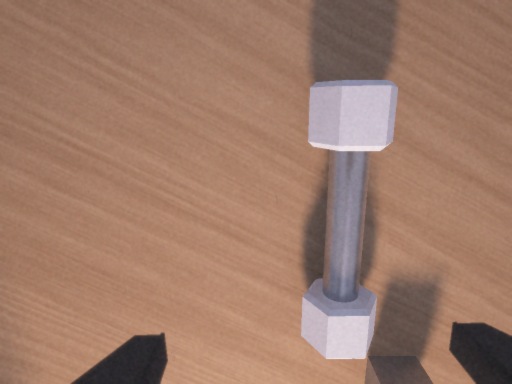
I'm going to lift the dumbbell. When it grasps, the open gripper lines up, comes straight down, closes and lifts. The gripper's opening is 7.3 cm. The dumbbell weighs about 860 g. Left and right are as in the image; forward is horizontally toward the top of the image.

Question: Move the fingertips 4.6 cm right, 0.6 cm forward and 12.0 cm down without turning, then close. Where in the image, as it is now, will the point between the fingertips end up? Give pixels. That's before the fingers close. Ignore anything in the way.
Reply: (353, 194)

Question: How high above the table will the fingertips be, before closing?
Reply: 3.4 cm

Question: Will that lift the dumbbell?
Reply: No
